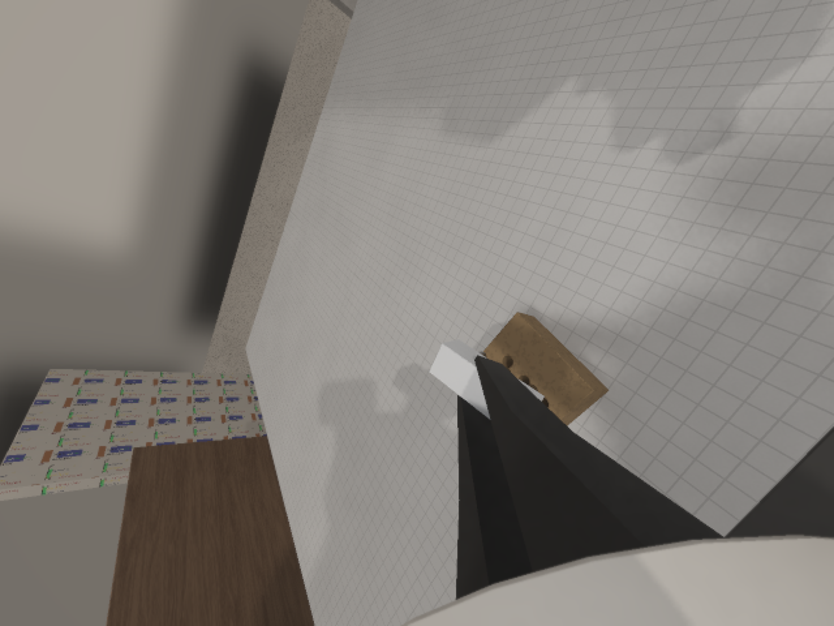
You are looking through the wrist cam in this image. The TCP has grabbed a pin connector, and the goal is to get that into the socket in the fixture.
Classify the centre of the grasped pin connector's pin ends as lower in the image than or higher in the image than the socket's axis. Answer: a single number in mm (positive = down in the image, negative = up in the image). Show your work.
Leading end at (505, 372), socket at (522, 381)
Gap along the axis ≈ 16.0 mm
Pushed straight in, it lands at (526, 373)
Its miss has a component of 8.2 px up in the image
Scale that way ≈ 2.29 px/mm
Offset = 8.2 / 2.29 = 3.6 mm
Final answer: -3.6

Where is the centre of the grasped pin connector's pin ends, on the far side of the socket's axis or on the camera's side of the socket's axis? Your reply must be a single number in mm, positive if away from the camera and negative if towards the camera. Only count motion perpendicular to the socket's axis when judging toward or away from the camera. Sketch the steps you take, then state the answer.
Leading end at (505, 372), socket at (522, 381)
Gap along the axis ≈ 16.0 mm
Pushed straight in, it lands at (526, 373)
Its miss has a component of 3.5 px towards the camera
Scale that way ≈ 2.06 px/mm
Offset = 3.5 / 2.06 = 1.7 mm
Final answer: -1.7

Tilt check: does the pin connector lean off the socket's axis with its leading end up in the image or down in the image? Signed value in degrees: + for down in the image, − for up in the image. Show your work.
Leading end at (505, 372)
20 mm back along its center line: (485, 382)
If it were straight, that would be at (475, 370)
The difference has a component of 11.3 px down in the image
At about 2.75 px/mm, that's 11.3 / 2.75 = 4.1 mm
Its back end leans asin(4.1 / 20) = 12° that way, so its leading end points up in the image
Final answer: -12

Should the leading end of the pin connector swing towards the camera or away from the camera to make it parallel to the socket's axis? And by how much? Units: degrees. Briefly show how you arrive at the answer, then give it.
Leading end at (505, 372)
20 mm back along its center line: (485, 382)
If it were straight, that would be at (475, 370)
The difference has a component of 8.7 px towards the camera
At about 2.2 px/mm, that's 8.7 / 2.2 = 4.0 mm
Its back end leans asin(4.0 / 20) = 12° that way, so its leading end points away from the camera
Final answer: Towards, 12°

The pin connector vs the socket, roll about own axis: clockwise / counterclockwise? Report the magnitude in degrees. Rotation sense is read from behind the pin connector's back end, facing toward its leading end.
Counterclockwise, 13°

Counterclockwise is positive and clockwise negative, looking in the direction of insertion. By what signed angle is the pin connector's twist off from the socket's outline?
+13°

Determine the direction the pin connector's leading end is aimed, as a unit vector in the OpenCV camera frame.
[0.61, -0.02, 0.79]

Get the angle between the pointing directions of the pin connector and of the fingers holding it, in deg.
41°
